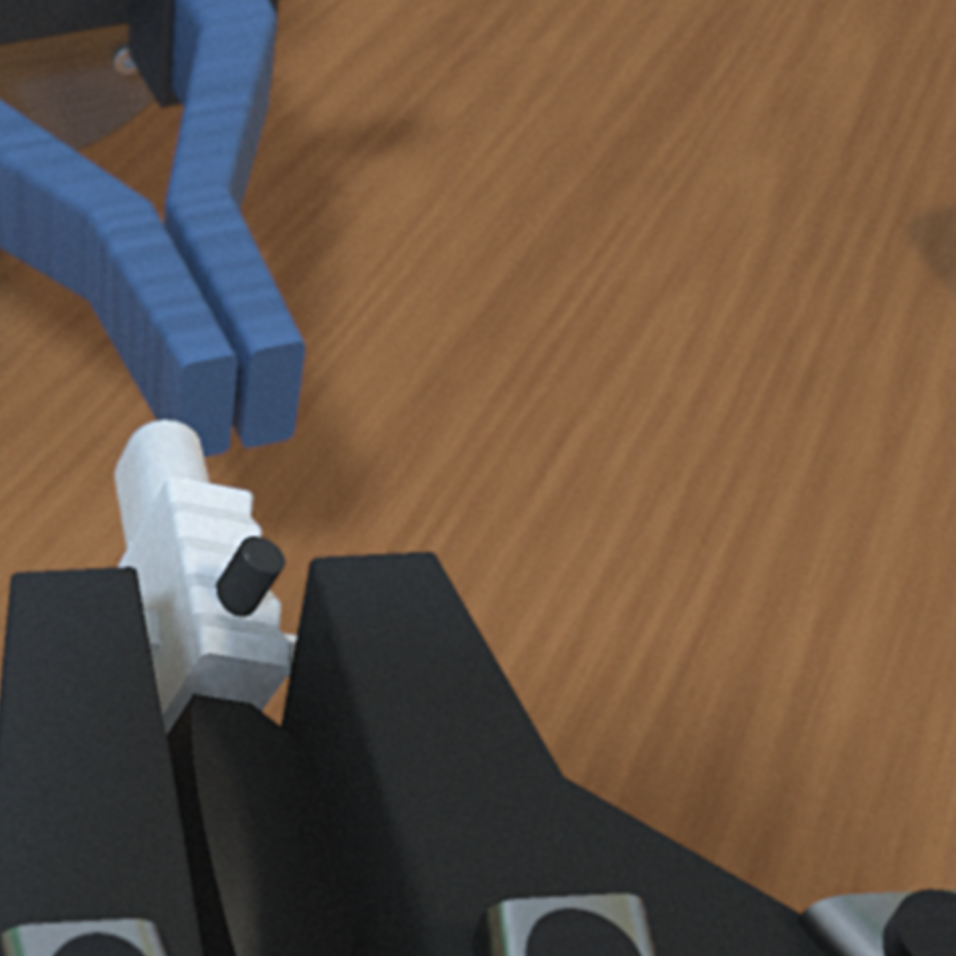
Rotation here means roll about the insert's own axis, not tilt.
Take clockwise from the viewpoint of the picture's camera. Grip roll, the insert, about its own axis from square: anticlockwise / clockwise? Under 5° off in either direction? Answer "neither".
clockwise
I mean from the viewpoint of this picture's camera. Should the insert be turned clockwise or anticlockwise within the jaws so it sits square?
anticlockwise
